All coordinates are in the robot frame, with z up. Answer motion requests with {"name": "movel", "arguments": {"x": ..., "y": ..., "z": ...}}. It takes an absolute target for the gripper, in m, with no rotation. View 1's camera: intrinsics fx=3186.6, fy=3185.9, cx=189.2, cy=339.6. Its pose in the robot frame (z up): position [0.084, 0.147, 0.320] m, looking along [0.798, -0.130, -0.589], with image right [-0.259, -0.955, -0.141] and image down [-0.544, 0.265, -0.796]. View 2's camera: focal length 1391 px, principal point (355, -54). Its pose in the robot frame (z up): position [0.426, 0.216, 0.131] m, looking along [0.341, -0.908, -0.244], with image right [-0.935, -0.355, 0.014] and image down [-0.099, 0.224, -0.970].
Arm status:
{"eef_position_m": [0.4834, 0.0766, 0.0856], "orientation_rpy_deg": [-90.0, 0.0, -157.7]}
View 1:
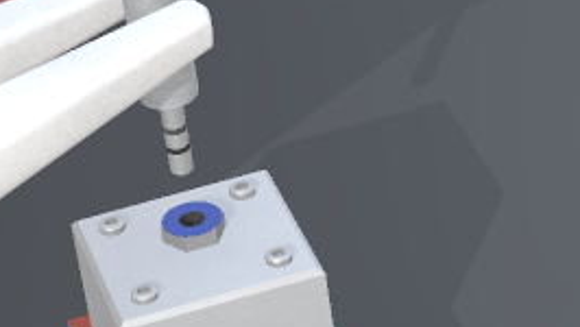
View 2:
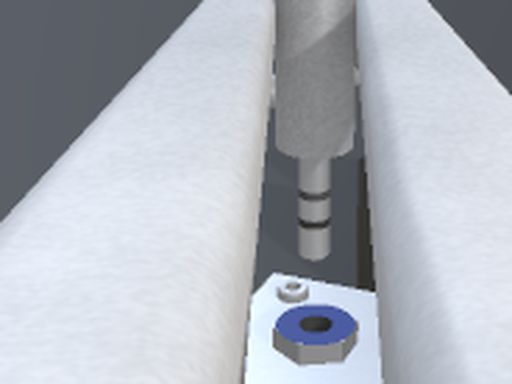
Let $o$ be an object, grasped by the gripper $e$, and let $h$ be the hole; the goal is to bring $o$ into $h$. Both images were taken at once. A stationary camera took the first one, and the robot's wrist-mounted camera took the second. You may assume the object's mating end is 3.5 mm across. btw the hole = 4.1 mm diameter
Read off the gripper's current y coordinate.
0.0766 m
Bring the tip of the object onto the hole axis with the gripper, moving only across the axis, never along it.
{"name": "movel", "arguments": {"x": 0.4832, "y": 0.0765, "z": 0.0856}}
